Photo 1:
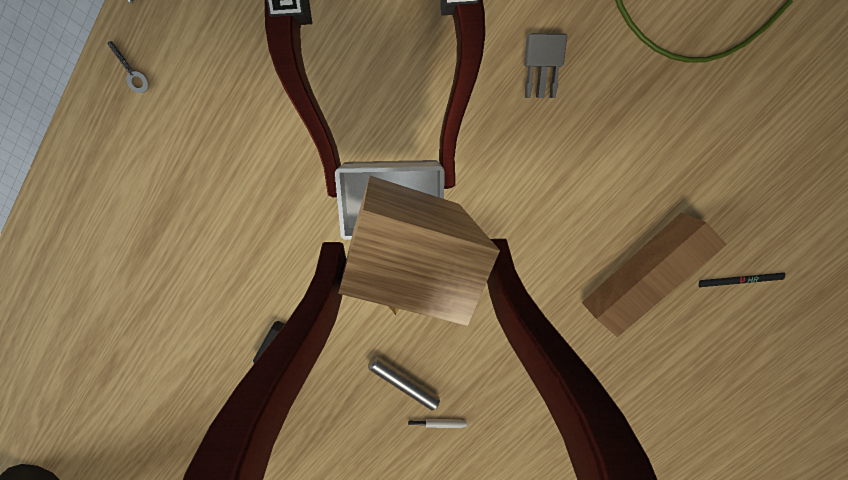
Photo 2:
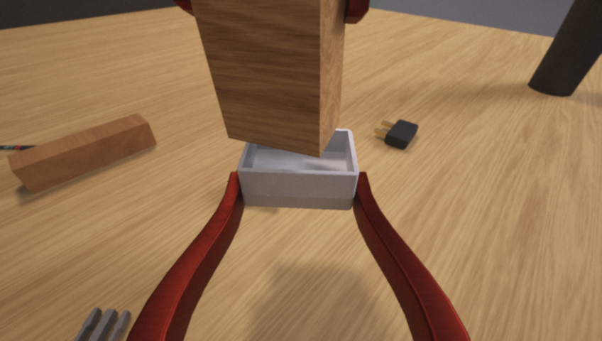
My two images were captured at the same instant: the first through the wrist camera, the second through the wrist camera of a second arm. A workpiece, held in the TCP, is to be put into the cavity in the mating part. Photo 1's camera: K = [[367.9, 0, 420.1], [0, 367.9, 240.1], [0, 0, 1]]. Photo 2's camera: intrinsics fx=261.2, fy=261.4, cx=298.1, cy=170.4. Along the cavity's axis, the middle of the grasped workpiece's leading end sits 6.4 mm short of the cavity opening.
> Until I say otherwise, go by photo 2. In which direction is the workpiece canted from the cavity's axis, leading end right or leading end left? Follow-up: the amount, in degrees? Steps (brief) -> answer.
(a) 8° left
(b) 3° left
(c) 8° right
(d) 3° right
Leading end at (285, 130)
50 mm back along its center line: (274, 27)
If it were straight, that would be at (281, 26)
The difference has a component of 6.5 px left
At about 2.44 px/mm, that's 6.5 / 2.44 = 2.7 mm
Its back end leans asin(2.7 / 50) = 3° that way, so its leading end points right
So: d

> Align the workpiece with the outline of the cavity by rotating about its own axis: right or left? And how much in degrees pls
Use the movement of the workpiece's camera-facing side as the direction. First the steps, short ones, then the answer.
Across its leading end, its midline runs from (244, 122) to (330, 139)
Matched to the cavity, that would run from (238, 131) to (332, 129)
So it's rolled about 20° left
So: right, 20°

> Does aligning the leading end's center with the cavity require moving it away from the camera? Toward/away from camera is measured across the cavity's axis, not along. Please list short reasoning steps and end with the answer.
Photo 2: leading end at (285, 130), cavity at (299, 147)
Photo 1: leading end at (406, 217), cavity at (391, 204)
Let g be the gap along the axis, d the offset away from photo 2's camera, and s the offset to the right in photo 2
s ≈ -7.6 mm
In photo 2 it looks 9.1 mm out along the axis: 0.81 g + 0.59 d + 0.02 s = 9.1
In photo 1 it looks 6.4 mm out along the axis: 0.25 g + 0.94 d + 0.22 s = 6.4
Solving: g = 6.4 mm, d = 6.9 mm
So: no

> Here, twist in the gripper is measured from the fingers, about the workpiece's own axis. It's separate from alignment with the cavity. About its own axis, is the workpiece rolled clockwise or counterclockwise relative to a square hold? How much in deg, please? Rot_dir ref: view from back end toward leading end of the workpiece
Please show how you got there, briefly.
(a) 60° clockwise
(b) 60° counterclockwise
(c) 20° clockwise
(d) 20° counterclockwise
Across its leading end, its midline runs from (244, 122) to (330, 139)
Square in the fingers, that would run from (238, 131) to (332, 129)
So it's rolled about 20° clockwise
So: c

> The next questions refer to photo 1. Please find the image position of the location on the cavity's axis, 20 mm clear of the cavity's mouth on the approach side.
(390, 213)

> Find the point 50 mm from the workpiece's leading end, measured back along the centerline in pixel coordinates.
(413, 249)

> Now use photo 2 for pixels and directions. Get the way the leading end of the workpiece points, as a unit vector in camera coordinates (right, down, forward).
[0.05, 0.74, 0.67]

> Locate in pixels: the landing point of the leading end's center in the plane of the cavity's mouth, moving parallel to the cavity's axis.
(285, 140)

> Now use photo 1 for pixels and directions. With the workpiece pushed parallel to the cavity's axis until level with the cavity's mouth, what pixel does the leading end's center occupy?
(406, 214)
